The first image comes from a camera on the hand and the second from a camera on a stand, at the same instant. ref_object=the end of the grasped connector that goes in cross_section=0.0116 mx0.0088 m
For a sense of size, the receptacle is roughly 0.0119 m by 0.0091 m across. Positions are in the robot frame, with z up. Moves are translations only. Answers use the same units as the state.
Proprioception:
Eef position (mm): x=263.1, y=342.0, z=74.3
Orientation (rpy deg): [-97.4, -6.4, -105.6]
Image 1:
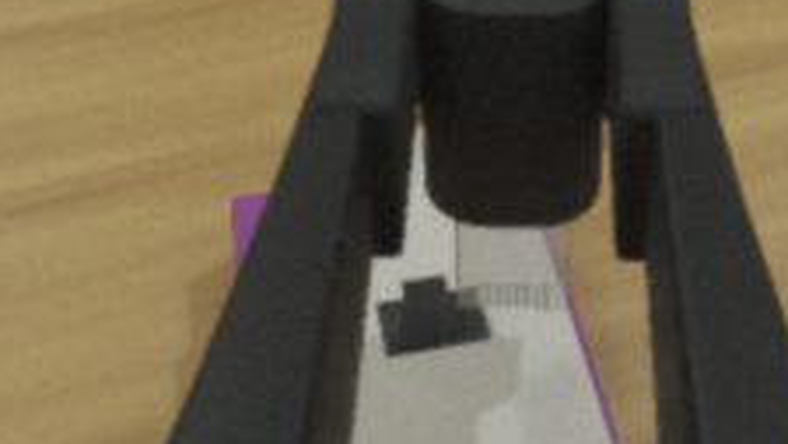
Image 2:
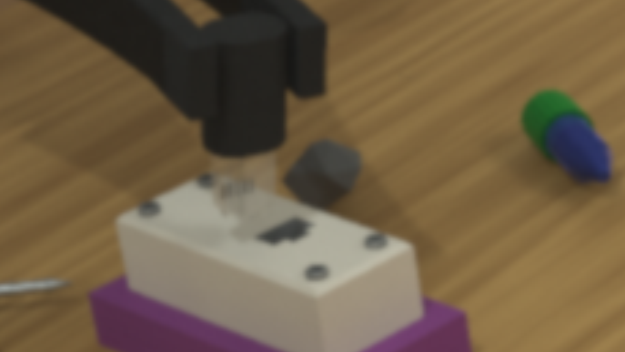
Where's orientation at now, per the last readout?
[-97.4, -6.4, -105.6]
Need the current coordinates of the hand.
x=263.1, y=342.0, z=74.3
